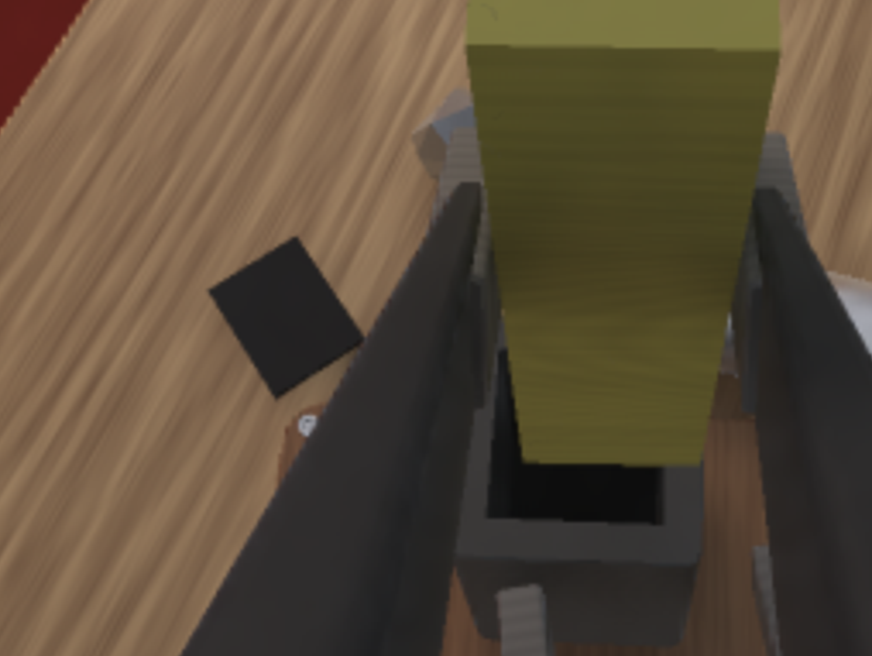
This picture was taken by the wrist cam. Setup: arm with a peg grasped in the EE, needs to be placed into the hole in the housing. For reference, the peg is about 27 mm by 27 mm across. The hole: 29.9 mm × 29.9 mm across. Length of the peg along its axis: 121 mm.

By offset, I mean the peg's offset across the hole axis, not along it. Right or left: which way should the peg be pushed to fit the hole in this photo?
It should be pushed to the left.
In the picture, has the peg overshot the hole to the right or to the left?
It has overshot to the right.
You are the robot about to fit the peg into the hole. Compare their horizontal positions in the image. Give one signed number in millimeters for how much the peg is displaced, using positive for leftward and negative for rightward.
-5.8 mm
